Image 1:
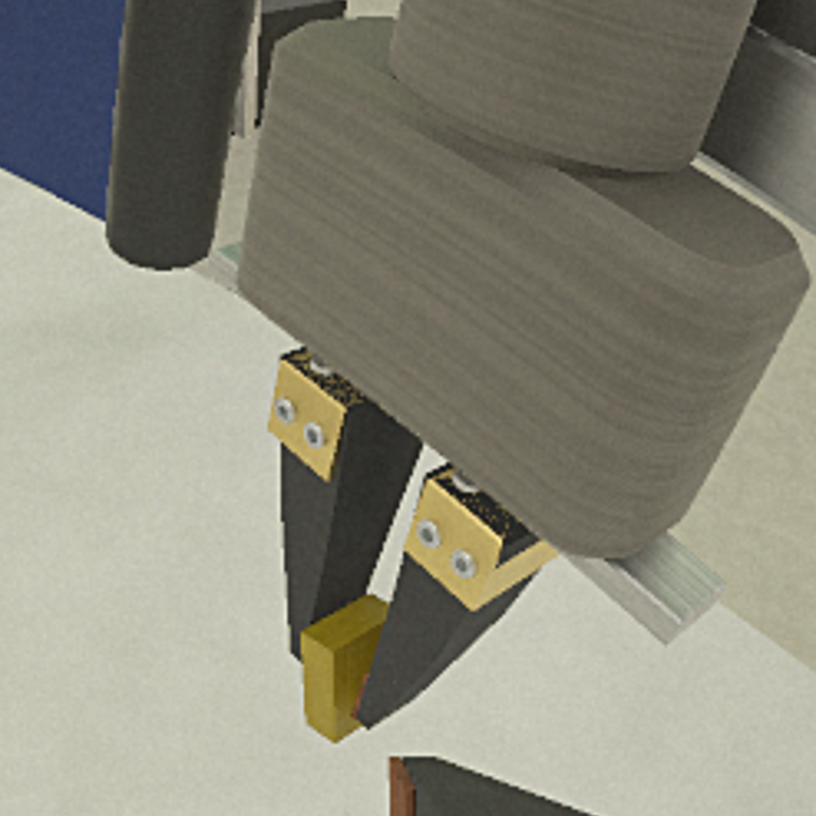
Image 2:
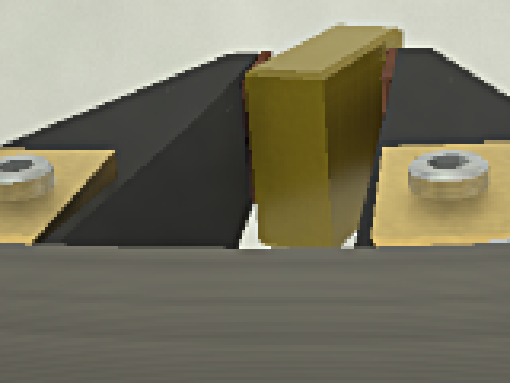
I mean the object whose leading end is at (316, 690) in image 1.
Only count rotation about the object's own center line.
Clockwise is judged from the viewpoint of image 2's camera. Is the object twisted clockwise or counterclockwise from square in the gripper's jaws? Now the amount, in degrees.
19 deg clockwise
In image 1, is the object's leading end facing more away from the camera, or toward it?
Toward
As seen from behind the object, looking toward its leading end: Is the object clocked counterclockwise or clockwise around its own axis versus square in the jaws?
Clockwise
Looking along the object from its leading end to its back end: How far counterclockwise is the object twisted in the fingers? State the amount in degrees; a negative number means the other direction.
+19
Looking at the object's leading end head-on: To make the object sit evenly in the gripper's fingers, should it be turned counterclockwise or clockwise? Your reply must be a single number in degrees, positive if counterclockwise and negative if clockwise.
-19
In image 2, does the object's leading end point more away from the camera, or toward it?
Away
